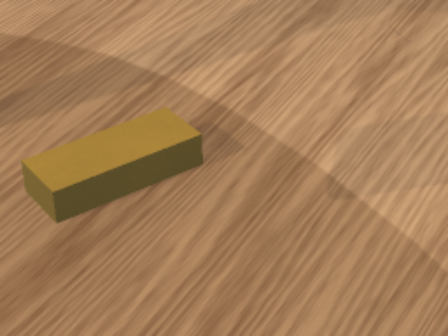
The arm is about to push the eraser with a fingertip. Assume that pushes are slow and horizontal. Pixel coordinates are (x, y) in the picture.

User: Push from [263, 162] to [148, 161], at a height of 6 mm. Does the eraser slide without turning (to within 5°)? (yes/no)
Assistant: no
